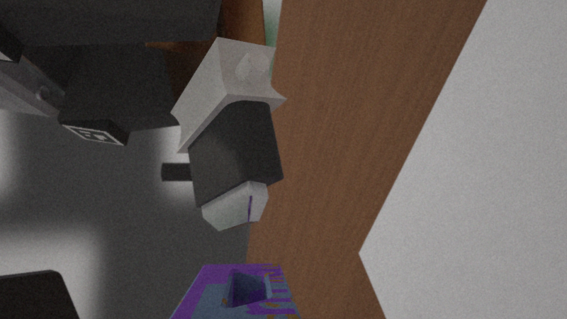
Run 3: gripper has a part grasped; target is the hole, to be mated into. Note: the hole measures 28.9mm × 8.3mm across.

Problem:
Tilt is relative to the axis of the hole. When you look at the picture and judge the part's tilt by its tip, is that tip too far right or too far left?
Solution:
The tip is too far right.
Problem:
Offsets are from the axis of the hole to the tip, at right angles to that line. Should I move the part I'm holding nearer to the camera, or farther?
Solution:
I should move it nearer.
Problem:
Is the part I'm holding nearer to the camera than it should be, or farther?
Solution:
It's farther than it should be.
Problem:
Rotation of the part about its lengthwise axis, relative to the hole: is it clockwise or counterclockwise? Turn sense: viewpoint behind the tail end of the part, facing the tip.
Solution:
counterclockwise
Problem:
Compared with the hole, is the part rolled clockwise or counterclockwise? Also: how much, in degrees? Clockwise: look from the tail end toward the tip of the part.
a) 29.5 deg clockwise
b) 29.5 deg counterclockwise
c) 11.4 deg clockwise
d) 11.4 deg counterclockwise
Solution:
b
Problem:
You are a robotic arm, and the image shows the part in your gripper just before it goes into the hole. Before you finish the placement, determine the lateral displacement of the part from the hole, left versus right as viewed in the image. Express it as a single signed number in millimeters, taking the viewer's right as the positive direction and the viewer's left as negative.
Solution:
-1.7 mm
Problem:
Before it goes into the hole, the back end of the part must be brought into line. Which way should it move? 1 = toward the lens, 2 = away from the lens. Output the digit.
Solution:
1
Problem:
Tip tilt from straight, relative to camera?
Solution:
9.5° toward the camera.
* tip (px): [240, 225]
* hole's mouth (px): [248, 284]
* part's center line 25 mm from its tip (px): [224, 131]
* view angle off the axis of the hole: 74.6 deg
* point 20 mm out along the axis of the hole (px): [247, 195]
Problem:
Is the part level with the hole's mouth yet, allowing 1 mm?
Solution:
no
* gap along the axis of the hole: 12.5 mm
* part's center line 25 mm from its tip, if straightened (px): [239, 125]
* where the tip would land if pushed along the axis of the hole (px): [240, 276]
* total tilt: 13.1 deg
